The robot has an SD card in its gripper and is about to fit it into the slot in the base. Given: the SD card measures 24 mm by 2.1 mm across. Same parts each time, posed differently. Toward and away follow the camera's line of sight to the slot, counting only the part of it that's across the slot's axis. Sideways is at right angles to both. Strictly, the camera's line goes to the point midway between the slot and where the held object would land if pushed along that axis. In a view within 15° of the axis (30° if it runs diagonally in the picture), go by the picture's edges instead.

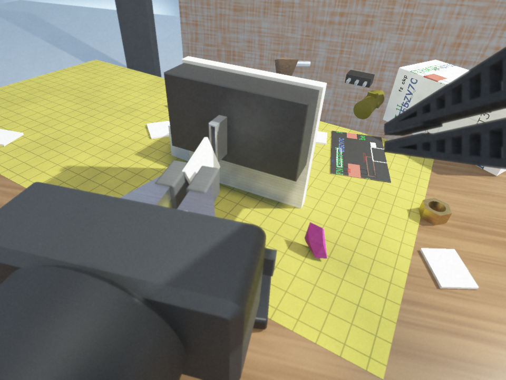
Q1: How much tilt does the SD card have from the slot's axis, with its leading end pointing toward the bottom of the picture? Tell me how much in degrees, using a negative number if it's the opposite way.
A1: -11
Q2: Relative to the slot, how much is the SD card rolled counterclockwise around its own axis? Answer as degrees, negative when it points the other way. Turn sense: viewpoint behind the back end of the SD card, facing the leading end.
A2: 16
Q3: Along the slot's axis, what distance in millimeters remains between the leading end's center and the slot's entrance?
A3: 3.1 mm

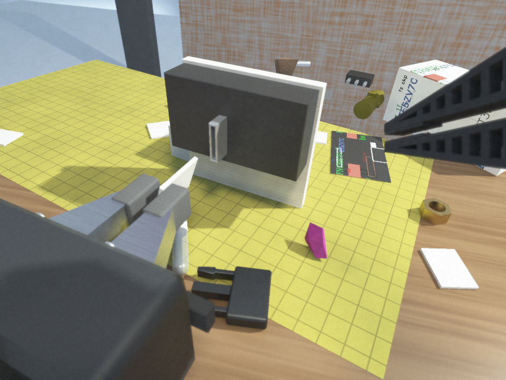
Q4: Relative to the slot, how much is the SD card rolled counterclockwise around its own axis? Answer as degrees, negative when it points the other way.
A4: -19
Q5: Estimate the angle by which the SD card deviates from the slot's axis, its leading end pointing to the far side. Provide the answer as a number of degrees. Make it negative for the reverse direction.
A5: -1
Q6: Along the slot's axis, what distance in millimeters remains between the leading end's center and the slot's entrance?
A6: 28.3 mm

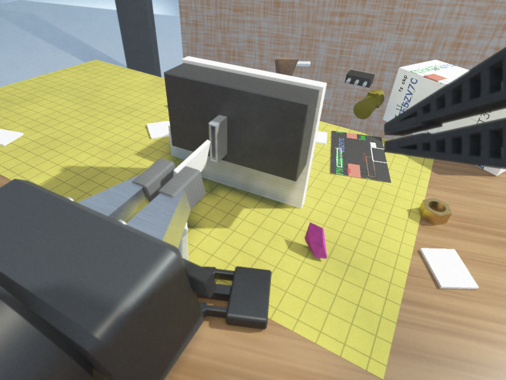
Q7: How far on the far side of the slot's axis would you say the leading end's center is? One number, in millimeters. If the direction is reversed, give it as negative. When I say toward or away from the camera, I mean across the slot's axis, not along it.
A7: 2.0
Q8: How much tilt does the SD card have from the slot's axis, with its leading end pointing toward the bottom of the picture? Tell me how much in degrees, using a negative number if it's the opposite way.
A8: -1
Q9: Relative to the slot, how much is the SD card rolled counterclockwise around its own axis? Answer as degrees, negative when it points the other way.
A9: -16
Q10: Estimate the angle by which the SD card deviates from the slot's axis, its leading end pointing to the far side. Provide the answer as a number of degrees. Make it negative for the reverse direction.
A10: -9
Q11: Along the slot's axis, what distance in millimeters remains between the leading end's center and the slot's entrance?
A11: 8.7 mm

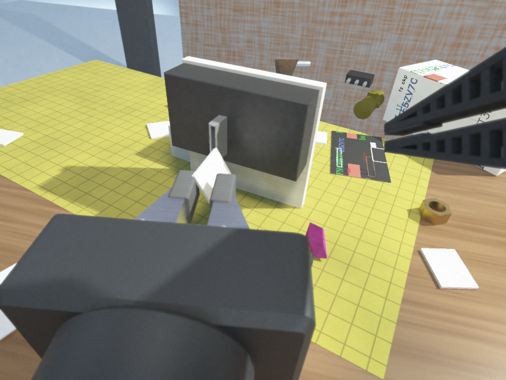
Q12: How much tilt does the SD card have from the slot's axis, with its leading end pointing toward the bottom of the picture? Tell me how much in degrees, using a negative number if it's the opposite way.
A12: -5
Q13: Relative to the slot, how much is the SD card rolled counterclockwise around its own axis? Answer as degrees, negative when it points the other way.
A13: 30
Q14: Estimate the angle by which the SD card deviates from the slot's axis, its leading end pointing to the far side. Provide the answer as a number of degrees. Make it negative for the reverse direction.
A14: 4
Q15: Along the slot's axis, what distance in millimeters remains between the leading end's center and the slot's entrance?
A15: 4.9 mm

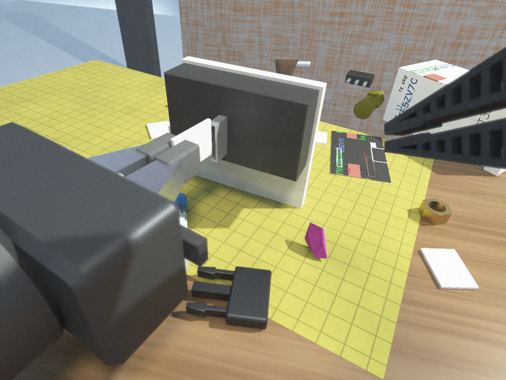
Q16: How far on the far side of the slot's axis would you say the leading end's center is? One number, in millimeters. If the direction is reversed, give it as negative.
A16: -5.5
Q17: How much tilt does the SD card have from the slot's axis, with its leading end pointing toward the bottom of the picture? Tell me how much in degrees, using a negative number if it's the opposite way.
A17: 6
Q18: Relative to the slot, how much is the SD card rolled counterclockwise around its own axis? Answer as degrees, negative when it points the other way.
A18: 0
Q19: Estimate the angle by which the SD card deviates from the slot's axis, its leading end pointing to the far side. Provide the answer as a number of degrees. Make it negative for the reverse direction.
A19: -6
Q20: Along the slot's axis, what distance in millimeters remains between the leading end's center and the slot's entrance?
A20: 3.6 mm

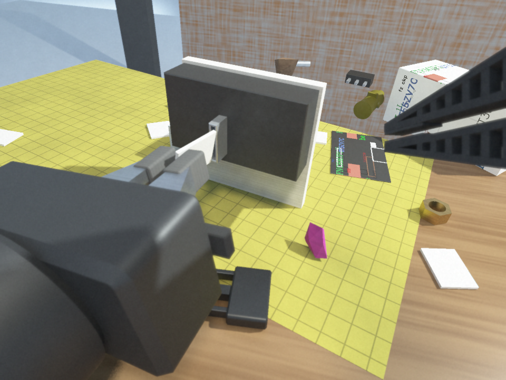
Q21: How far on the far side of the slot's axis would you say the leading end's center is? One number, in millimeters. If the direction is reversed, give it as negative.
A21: -3.6
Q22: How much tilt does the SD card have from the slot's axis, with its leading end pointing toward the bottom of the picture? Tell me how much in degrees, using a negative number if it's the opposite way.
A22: 8
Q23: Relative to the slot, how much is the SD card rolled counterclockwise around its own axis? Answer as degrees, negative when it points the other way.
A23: -12
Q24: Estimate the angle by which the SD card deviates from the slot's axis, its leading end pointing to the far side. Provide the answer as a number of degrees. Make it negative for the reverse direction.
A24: -6
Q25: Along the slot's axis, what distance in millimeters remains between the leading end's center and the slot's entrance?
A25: 6.2 mm

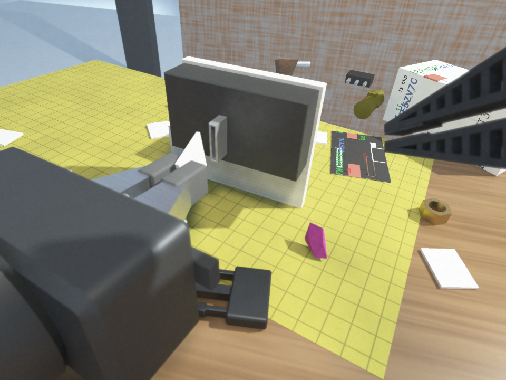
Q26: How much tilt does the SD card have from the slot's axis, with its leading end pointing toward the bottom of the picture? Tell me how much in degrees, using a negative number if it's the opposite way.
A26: -11
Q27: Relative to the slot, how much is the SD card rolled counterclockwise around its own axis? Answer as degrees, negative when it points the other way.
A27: 6
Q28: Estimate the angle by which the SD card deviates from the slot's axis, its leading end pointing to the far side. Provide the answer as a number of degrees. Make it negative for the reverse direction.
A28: 4
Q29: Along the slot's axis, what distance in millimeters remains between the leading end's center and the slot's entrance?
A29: 12.0 mm

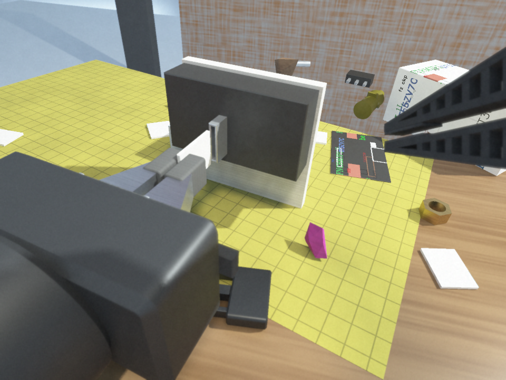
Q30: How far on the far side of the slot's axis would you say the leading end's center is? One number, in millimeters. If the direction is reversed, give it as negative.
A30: 0.0
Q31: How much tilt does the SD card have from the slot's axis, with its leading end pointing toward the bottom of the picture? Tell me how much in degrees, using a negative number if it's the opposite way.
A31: 0
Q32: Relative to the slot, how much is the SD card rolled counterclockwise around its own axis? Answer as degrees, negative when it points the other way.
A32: 0
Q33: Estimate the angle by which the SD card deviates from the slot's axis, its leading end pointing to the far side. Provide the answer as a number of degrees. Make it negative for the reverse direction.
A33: 0
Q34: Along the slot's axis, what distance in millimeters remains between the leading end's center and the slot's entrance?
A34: 5.2 mm
